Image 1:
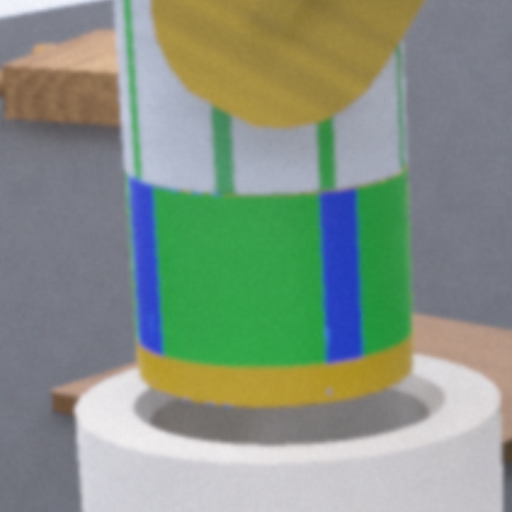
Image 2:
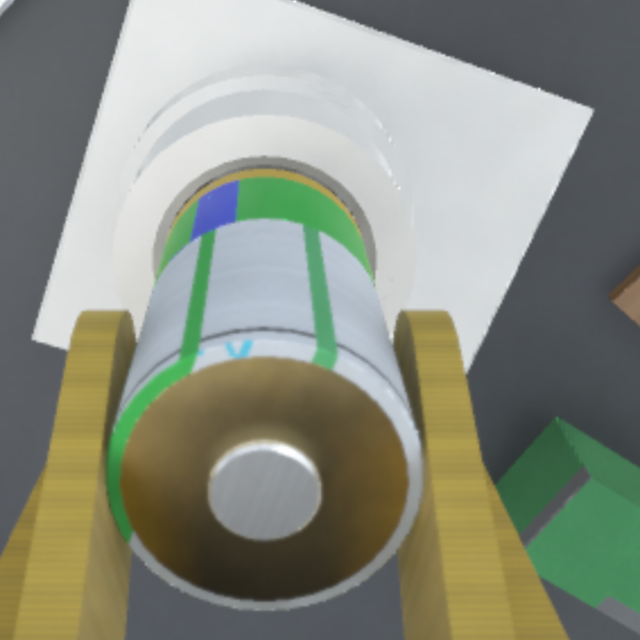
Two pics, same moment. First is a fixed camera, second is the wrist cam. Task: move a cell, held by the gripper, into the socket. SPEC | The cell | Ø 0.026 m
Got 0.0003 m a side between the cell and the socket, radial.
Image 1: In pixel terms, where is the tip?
(277,371)
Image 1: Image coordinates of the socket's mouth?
(290,401)
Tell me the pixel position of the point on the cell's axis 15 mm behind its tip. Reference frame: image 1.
(270,218)
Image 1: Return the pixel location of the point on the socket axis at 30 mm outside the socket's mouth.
(275,90)
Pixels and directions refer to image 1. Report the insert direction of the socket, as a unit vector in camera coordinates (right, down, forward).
[-0.02, 0.94, 0.35]
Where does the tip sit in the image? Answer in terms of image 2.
(264,265)
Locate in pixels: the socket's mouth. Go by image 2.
(264,264)
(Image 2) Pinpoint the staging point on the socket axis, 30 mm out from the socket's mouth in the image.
(264,368)
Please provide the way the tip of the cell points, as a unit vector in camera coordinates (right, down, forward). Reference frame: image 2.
[0.00, -0.37, 0.93]
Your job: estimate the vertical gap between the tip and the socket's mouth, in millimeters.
3
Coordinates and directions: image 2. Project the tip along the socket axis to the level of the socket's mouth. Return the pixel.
(264,257)
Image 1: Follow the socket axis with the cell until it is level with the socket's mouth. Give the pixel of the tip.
(279,401)
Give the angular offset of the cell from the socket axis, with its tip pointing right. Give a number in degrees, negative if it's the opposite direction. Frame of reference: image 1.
0
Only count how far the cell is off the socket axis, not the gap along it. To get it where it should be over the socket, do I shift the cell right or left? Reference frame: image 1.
right
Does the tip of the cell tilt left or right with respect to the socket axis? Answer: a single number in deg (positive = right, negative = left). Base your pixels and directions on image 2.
0
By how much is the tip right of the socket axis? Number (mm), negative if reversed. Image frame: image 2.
0
